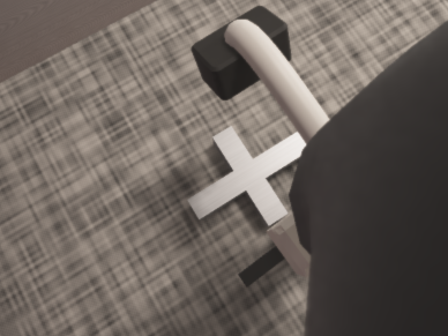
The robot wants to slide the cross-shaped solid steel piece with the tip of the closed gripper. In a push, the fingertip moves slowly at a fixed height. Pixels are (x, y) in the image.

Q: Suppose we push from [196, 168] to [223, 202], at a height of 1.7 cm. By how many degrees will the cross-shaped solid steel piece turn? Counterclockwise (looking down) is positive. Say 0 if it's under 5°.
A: 24
